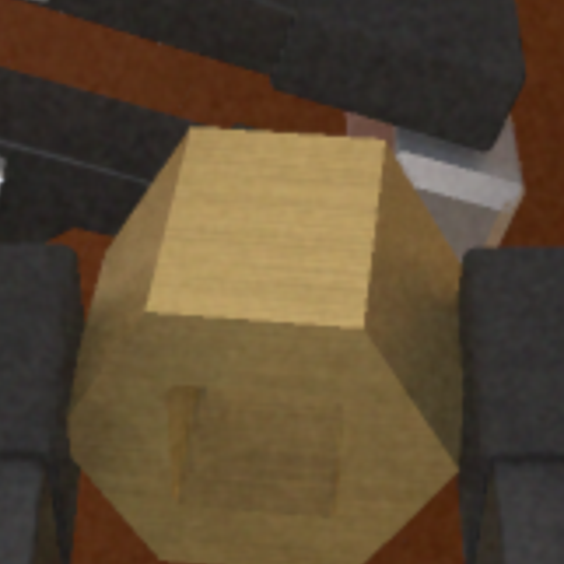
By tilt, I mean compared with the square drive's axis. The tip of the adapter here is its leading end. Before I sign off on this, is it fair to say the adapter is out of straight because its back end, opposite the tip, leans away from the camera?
Yes

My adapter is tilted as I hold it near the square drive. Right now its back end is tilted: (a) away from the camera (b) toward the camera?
a

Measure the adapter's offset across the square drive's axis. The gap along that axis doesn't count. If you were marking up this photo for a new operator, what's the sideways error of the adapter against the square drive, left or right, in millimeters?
Left, 13.6 mm

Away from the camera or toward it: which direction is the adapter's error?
Toward the camera.

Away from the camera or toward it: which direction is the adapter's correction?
Away from the camera.

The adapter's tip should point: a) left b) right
a

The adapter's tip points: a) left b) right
b

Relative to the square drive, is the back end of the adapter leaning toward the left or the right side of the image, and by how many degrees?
Toward the left side, 7 degrees

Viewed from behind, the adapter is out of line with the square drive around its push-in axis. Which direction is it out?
Counterclockwise
